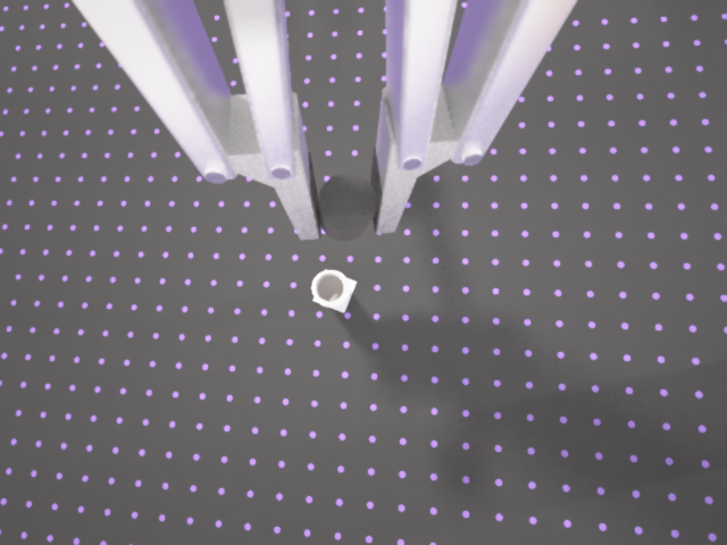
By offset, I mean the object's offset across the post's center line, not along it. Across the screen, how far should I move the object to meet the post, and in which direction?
7 mm to the left
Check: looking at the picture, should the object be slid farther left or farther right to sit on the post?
Farther left
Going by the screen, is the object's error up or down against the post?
The error is up on the screen.
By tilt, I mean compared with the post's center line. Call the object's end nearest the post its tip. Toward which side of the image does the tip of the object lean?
Left
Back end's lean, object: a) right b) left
a
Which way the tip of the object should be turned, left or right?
It should be turned to the right.
